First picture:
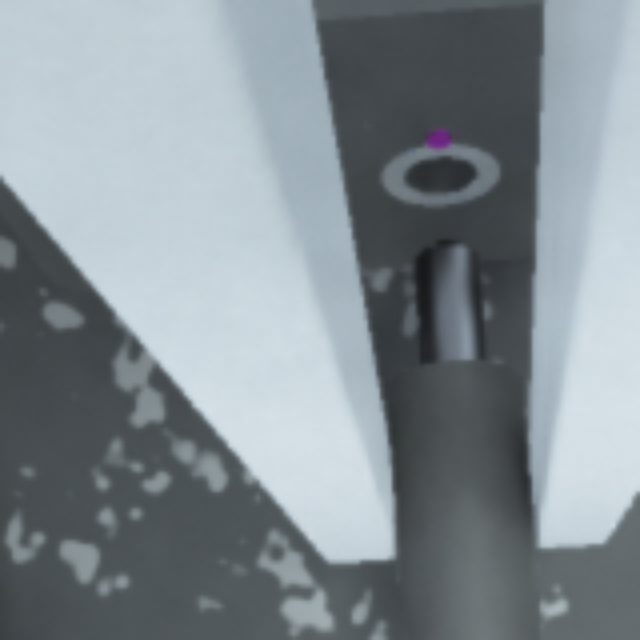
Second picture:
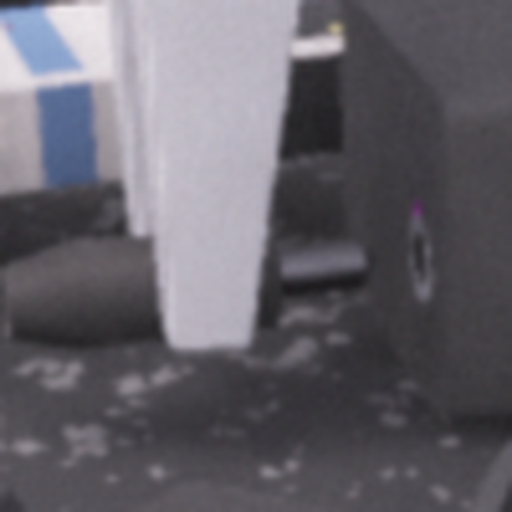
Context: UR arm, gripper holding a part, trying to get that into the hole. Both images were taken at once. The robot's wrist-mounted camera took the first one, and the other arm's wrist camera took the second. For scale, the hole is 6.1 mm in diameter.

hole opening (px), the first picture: (441, 175)
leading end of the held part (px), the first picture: (446, 250)
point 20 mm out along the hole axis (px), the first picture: (457, 423)
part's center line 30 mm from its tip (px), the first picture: (471, 618)
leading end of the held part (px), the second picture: (367, 263)
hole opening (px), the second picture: (420, 258)
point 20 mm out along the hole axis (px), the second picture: (244, 278)
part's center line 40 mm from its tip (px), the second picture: (7, 304)
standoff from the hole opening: 6.1 mm
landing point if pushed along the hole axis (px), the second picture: (420, 257)
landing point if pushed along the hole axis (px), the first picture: (440, 174)
